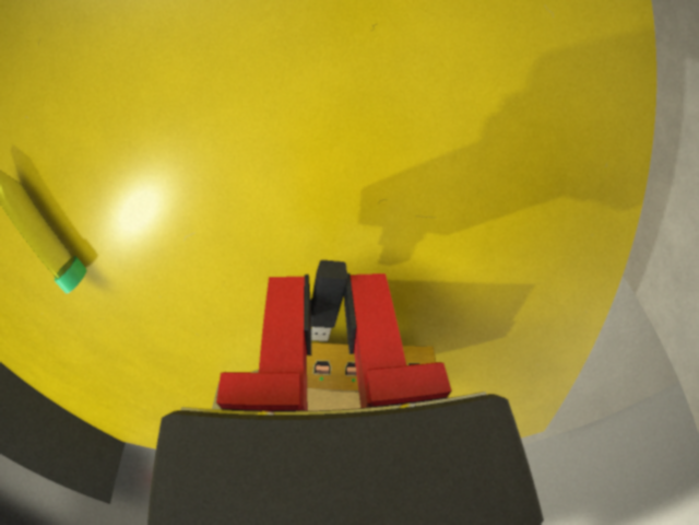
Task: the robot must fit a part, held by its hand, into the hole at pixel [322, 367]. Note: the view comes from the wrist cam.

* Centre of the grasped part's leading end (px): (318, 334)
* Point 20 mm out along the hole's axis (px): (321, 347)
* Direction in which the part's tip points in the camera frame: [-0.20, 0.72, 0.67]
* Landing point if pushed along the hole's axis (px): (320, 358)

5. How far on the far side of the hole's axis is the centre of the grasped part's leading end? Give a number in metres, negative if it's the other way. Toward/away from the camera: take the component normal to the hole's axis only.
0.0056

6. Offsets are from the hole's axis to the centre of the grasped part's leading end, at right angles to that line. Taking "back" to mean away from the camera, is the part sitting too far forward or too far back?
too far back

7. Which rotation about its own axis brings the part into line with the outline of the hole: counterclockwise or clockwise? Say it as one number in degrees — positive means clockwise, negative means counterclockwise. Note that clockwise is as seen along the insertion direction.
6

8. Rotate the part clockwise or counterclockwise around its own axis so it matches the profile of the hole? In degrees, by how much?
6° clockwise

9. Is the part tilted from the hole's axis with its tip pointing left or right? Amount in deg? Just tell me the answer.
9° left

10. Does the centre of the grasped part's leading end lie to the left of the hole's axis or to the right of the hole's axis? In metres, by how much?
0.0008 m left
